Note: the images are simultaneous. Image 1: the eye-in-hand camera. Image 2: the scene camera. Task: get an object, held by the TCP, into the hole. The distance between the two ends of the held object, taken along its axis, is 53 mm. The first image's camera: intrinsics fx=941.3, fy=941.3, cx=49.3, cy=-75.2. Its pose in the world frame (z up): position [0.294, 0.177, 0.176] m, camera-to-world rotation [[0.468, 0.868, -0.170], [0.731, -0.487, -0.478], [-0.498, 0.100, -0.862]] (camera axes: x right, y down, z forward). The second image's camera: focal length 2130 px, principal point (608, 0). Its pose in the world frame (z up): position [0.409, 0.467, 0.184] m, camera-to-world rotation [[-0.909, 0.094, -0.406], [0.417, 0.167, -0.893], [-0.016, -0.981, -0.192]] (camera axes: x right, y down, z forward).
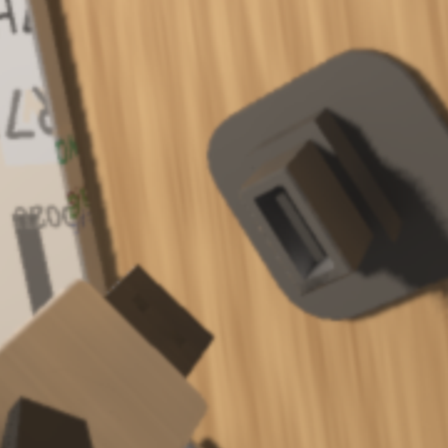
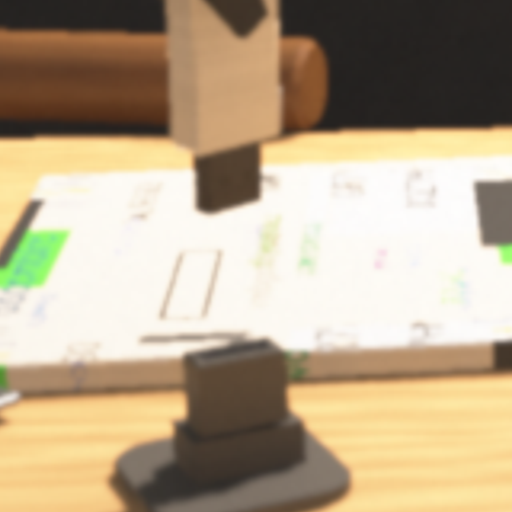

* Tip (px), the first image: (166, 311)
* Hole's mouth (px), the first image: (293, 232)
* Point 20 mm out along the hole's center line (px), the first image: (246, 297)
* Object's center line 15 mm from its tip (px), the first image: (114, 372)
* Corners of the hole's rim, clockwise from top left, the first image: (252, 198), (282, 183), (335, 267), (304, 281)
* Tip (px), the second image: (228, 206)
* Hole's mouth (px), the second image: (234, 349)
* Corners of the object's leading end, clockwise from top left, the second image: (193, 211), (247, 196), (263, 201), (209, 217)
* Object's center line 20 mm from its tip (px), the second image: (225, 96)
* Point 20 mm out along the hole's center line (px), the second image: (228, 239)
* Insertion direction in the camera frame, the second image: [0.02, 0.98, 0.19]
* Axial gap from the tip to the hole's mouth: 23.1 mm
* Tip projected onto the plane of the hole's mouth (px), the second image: (235, 332)
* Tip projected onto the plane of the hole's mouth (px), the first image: (231, 236)
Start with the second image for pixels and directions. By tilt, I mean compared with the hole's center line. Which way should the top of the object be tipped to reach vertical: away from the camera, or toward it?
away
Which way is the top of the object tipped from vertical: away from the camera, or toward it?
toward
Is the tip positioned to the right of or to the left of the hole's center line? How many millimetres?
0.3 mm right
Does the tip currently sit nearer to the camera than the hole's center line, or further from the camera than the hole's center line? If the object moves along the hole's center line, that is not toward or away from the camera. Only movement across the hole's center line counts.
Further
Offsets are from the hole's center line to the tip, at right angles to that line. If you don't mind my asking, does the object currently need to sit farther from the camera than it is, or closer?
closer
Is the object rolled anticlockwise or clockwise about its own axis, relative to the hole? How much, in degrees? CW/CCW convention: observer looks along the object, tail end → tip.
20° anticlockwise
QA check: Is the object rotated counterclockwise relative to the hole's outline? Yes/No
Yes
